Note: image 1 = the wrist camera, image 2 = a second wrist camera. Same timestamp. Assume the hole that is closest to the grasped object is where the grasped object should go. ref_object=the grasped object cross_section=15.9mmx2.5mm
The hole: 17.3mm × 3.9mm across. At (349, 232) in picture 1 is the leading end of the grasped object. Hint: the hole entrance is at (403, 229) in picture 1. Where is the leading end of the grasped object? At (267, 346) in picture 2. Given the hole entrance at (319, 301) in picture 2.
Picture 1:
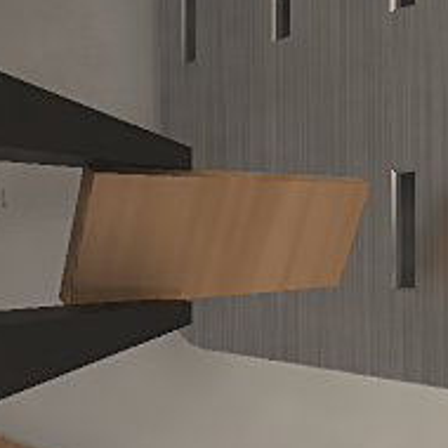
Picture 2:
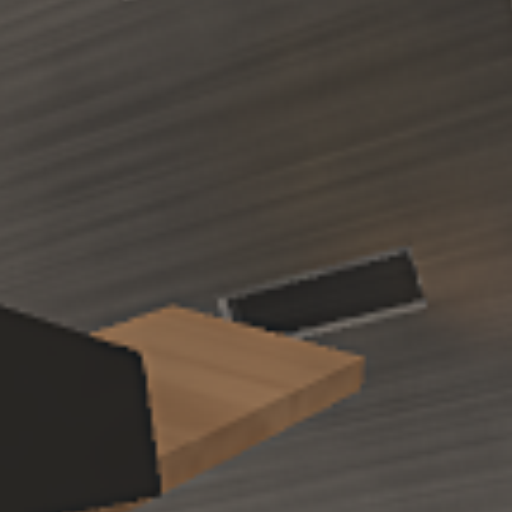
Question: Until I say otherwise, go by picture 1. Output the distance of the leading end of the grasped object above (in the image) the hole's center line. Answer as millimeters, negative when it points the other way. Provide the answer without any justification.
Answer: 0
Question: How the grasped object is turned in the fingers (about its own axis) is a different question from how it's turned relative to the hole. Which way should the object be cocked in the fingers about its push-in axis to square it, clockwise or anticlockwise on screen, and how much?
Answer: anticlockwise, 26°
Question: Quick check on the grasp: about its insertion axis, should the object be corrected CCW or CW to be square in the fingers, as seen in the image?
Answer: CCW
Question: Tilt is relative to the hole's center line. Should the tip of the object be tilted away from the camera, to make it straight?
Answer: Yes
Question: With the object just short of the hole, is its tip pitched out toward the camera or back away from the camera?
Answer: Out toward the camera
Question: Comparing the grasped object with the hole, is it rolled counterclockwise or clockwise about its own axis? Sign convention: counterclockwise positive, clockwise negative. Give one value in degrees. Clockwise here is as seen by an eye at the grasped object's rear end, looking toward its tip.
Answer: -26
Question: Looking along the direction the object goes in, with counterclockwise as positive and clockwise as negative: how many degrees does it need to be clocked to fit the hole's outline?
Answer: 26°
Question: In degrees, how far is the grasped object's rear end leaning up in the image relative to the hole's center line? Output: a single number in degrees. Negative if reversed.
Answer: -1
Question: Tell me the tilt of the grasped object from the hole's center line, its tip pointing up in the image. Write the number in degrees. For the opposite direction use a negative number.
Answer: 1
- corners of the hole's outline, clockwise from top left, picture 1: (393, 172), (412, 171), (412, 288), (393, 287)
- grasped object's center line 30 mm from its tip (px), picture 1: (145, 236)
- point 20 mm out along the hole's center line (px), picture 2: (165, 350)
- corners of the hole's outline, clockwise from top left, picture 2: (222, 301), (406, 252), (420, 302), (237, 347)
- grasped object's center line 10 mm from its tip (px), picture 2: (189, 378)
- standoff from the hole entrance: 9 mm
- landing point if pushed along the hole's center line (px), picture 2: (330, 324)
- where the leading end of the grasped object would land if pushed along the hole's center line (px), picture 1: (393, 232)
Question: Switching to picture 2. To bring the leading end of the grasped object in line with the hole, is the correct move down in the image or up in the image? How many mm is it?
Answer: up, 2 mm
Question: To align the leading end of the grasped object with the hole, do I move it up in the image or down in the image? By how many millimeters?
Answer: up, 2 mm
